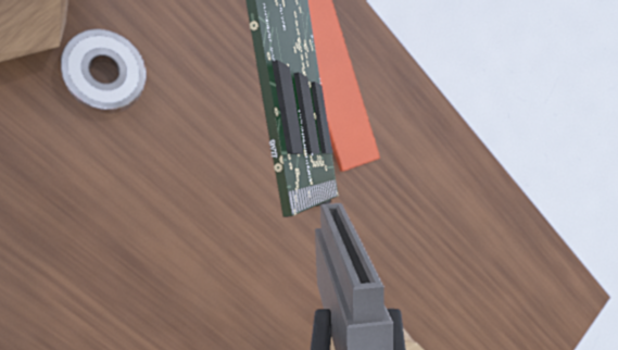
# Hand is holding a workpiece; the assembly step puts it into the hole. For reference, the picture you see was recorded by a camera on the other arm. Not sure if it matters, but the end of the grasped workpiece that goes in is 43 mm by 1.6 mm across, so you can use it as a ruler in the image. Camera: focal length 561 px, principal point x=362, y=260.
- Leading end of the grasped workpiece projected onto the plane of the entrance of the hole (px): x=317, y=250
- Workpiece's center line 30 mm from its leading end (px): x=290, y=48

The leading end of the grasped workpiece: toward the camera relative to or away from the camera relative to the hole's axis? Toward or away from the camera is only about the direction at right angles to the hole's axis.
Toward
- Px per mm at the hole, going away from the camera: 1.8

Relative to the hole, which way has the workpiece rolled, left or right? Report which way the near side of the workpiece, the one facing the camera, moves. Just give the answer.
Left
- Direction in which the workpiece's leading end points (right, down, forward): [0.15, 0.97, 0.17]
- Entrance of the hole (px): x=346, y=237
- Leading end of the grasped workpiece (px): x=315, y=205
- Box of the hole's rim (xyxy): [328, 205, 371, 282]
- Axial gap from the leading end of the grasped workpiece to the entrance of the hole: 9.9 mm

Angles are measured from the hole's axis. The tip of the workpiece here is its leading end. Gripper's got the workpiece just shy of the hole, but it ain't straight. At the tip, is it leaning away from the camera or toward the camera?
Toward
